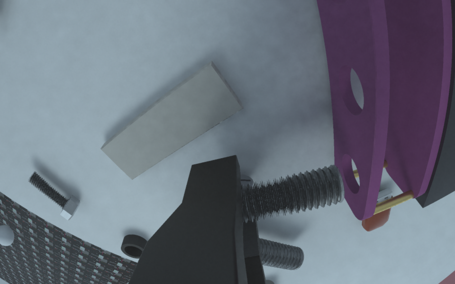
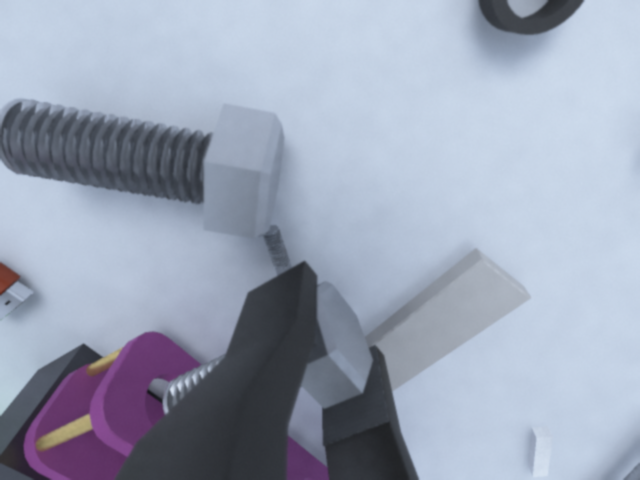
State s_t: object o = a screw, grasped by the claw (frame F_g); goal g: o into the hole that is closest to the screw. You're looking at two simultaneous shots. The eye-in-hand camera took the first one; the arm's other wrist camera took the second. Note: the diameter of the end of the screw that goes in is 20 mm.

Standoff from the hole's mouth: 8.7 mm
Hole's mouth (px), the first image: (350,174)
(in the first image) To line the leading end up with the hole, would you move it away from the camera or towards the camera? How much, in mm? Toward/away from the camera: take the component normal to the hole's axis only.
Away, 2.7 mm
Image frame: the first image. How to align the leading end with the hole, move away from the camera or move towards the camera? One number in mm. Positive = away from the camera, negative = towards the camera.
2.7
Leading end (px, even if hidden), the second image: (184,405)
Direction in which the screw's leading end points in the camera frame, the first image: [0.97, -0.20, -0.13]
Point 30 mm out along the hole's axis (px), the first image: (295,190)
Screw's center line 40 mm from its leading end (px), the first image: (259,200)
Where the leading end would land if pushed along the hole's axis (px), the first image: (353,178)
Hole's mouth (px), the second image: (170,402)
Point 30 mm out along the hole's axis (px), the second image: (232,375)
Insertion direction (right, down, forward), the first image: [0.96, -0.25, -0.10]
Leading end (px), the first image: (338,183)
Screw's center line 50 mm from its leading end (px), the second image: (303,350)
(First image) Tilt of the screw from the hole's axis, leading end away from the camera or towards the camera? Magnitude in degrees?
Towards, 1.1°
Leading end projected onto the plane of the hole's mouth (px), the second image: (166,412)
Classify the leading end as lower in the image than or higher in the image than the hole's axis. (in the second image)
Lower
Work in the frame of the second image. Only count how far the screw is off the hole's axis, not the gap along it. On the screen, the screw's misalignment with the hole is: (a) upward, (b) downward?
(b) downward
